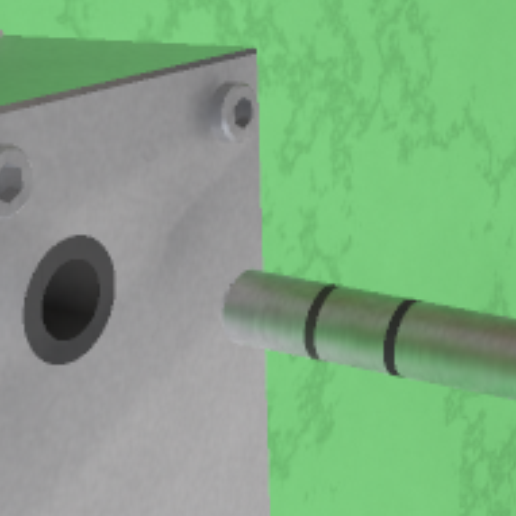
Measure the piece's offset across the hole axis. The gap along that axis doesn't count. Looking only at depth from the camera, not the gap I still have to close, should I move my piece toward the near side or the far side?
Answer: Toward the near side.
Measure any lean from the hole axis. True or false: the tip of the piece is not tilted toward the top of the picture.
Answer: False
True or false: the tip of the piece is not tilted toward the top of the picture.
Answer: False
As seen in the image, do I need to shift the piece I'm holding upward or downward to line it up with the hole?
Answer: downward
